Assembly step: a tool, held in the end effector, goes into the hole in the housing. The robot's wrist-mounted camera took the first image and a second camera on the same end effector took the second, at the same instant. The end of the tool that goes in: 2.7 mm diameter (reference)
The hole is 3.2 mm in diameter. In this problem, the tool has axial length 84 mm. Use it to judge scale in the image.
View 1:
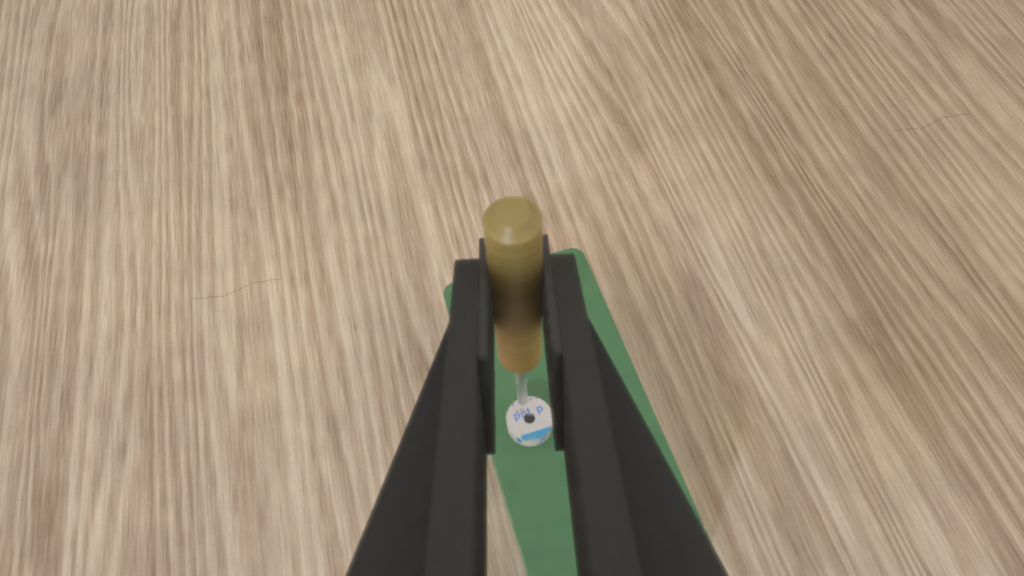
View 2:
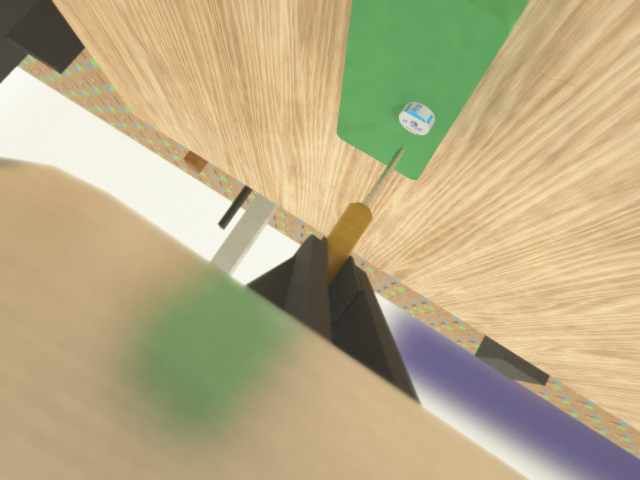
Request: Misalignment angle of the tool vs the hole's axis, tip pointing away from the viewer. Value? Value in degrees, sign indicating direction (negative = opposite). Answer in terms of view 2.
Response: -0.1

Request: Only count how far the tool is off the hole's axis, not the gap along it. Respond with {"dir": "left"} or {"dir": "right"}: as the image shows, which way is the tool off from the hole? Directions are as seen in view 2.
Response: {"dir": "right"}

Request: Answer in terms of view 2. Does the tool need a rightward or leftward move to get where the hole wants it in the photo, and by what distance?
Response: Leftward, 1.5 mm

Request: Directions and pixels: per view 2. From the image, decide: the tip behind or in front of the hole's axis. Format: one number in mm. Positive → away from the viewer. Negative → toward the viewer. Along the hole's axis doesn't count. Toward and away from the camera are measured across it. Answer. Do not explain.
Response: 0.3
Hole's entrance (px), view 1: (529, 418)
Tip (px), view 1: (522, 405)
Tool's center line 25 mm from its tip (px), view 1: (520, 365)
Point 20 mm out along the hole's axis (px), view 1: (527, 389)
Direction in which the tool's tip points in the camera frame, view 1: [0.03, 0.52, 0.86]
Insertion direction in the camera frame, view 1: [0.05, 0.51, 0.86]
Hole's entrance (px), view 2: (413, 123)
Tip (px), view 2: (404, 145)
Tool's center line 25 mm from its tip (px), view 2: (370, 197)
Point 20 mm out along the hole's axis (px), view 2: (387, 164)
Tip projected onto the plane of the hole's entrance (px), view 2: (416, 125)
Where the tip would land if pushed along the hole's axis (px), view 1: (524, 418)
